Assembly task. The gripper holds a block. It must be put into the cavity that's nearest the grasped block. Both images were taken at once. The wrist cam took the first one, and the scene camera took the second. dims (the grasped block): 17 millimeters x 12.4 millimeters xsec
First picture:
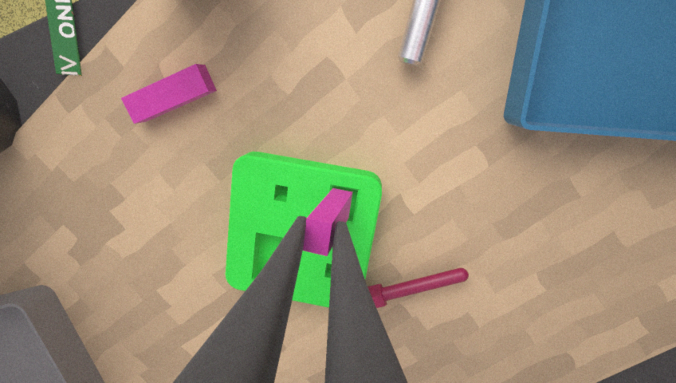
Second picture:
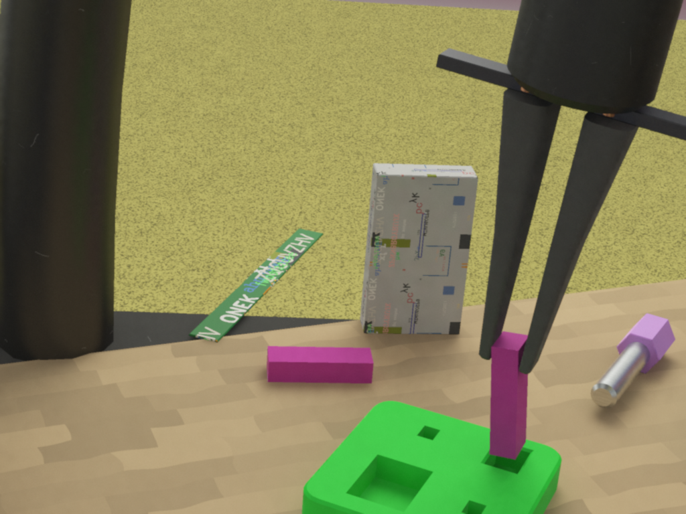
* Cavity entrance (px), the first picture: [342, 204]
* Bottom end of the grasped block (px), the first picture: [340, 203]
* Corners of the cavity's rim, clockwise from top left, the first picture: [332, 186], [357, 191], [352, 222], [327, 217]
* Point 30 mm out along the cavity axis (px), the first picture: [337, 221]
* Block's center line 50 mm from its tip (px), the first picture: [319, 233]
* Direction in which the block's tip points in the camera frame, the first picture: [0.21, -0.26, 0.94]
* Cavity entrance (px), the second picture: [507, 456]
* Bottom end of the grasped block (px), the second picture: [507, 448]
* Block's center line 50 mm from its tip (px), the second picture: [510, 351]
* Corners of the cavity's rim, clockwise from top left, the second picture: [498, 441], [530, 450], [517, 472], [483, 462]
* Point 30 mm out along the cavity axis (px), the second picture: [515, 401]
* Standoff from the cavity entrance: 3.3 mm
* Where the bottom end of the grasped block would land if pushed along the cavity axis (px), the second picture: [506, 454]
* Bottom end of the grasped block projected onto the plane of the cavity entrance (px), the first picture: [341, 201]

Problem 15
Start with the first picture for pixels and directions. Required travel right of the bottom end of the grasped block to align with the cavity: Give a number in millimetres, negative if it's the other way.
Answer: 1.2

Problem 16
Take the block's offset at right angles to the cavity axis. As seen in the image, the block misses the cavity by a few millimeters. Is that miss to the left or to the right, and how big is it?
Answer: To the left, 1.2 mm

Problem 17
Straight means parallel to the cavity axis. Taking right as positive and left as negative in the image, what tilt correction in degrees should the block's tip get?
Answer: -6°

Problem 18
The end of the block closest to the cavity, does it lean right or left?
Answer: It leans right.

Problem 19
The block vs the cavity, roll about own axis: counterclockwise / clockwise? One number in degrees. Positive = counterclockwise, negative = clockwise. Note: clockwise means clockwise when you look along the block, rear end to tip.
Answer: 1

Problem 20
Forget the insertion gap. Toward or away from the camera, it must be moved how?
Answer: Away from the camera

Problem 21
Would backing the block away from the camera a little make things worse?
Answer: No

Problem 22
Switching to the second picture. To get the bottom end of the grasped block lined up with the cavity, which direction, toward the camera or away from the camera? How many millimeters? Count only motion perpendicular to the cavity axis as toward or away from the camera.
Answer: Toward, 2.0 mm

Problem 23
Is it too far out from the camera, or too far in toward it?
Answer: Too far out from the camera, 2.0 mm.
